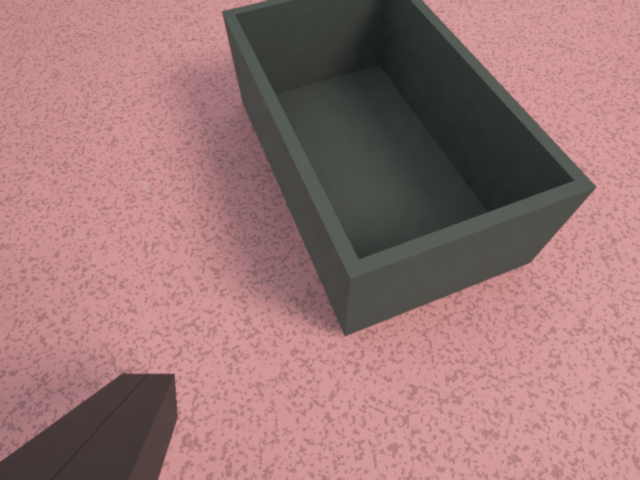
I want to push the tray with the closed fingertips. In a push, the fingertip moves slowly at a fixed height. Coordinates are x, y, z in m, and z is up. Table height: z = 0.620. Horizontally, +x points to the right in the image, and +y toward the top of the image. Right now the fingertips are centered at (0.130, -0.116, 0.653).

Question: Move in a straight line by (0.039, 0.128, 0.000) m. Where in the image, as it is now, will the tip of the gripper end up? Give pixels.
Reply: (321, 46)

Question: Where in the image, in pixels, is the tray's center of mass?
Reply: (370, 143)

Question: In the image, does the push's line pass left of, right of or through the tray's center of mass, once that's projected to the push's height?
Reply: Left of it

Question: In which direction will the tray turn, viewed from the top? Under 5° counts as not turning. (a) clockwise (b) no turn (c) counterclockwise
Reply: a

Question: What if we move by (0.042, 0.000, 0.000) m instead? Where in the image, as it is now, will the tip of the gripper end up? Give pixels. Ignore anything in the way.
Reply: (335, 390)

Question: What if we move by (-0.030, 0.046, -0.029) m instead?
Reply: (123, 272)

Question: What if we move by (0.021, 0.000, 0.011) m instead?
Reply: (233, 380)
